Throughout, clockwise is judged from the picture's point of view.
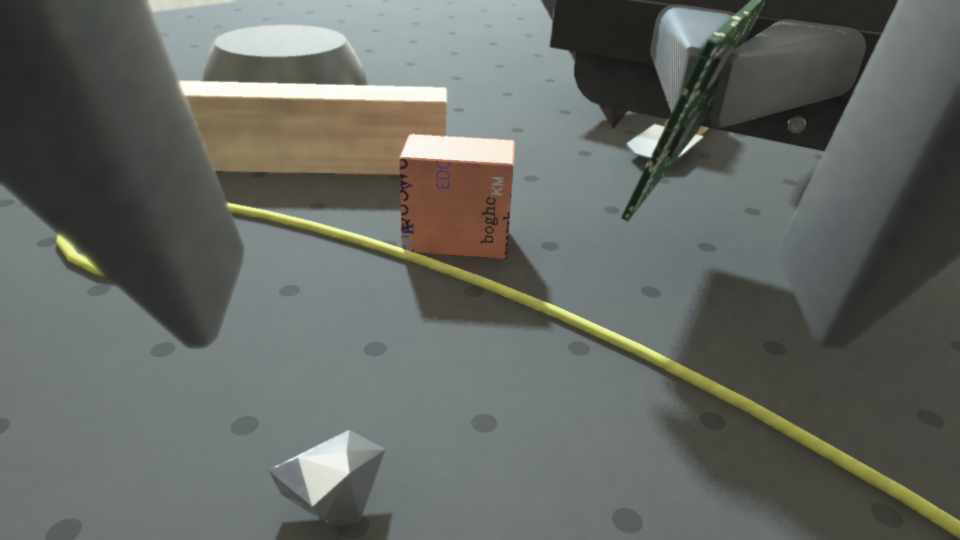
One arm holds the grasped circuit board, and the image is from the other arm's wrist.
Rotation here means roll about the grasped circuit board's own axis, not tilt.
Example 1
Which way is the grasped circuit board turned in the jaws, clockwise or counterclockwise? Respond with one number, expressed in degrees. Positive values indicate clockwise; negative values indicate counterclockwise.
14

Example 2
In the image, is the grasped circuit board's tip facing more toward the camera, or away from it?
toward
